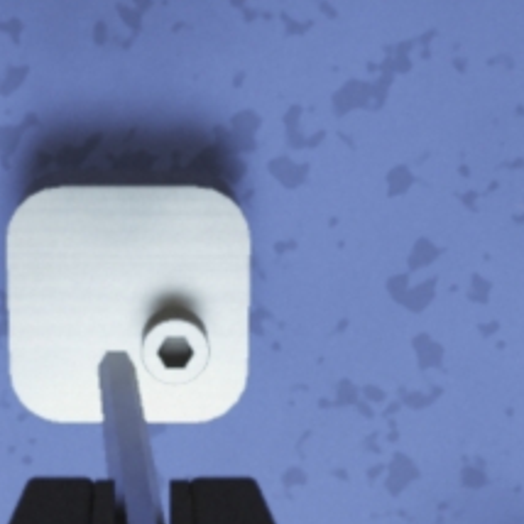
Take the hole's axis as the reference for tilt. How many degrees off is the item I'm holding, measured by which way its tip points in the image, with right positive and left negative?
-4°

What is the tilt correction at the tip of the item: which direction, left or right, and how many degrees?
Right, 4°

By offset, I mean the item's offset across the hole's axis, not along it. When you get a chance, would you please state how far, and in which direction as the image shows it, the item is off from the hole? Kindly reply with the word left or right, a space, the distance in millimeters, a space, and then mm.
left 9 mm

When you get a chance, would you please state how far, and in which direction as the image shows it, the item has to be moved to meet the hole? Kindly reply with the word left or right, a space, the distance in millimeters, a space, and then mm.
right 9 mm

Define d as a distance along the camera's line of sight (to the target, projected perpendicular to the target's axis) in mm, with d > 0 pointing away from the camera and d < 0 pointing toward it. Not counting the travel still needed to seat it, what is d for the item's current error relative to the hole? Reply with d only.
-6

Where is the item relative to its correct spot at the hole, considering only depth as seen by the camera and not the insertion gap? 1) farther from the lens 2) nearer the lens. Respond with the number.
2
